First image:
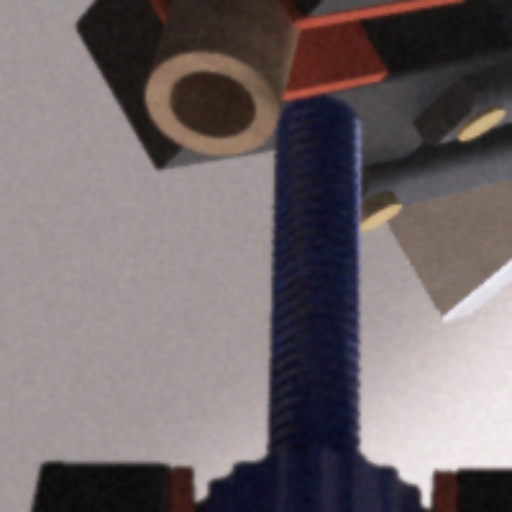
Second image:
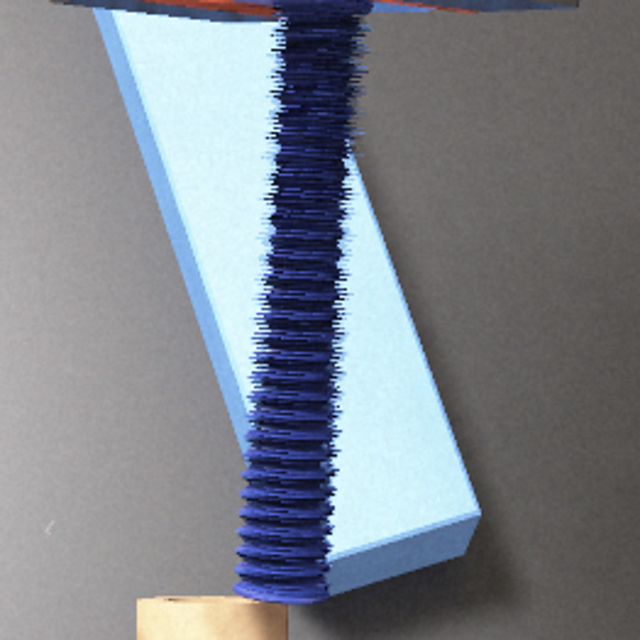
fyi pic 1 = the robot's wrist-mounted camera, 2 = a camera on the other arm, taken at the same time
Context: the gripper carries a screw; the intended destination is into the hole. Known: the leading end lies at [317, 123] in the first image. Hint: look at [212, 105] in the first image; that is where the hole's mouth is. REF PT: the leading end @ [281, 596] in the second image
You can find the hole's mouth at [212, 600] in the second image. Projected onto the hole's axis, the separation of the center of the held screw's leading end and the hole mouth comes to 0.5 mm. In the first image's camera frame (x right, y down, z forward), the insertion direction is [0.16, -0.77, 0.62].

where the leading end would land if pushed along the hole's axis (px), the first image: [319, 118]
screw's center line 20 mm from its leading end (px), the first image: [314, 341]
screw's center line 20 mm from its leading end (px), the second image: [304, 257]
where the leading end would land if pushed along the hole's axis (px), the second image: [281, 605]
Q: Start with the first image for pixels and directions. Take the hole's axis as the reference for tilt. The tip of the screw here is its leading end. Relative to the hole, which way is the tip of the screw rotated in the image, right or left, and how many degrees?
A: Left, 8 degrees
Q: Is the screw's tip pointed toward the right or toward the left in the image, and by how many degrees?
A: Toward the left, 8°
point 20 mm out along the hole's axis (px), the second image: [212, 277]
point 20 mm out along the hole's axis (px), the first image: [156, 312]
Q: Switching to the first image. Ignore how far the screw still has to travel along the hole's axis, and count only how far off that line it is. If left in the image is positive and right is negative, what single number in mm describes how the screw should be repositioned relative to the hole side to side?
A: +7.5 mm
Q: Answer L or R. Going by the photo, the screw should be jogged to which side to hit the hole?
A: L
